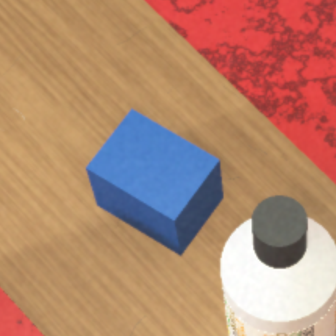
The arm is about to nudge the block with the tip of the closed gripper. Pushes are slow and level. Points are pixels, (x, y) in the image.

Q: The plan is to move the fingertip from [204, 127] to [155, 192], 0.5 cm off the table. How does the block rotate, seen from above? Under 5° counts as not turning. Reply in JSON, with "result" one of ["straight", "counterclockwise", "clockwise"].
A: {"result": "counterclockwise"}
